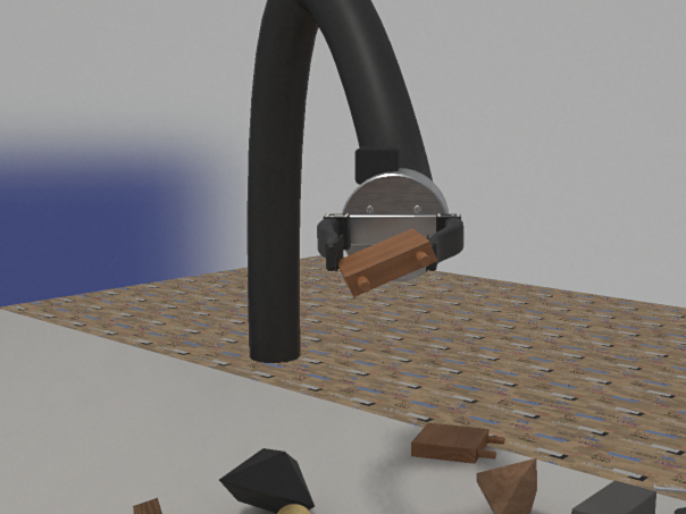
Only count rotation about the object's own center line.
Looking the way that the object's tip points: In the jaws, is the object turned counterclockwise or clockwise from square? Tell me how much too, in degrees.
clockwise, 21.4°
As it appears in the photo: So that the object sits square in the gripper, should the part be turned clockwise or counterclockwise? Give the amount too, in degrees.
clockwise, 21.4°
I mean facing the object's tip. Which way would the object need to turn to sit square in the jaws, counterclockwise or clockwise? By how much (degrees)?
clockwise, 21.4°
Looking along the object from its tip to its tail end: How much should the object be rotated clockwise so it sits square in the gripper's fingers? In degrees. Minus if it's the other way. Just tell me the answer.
21.4
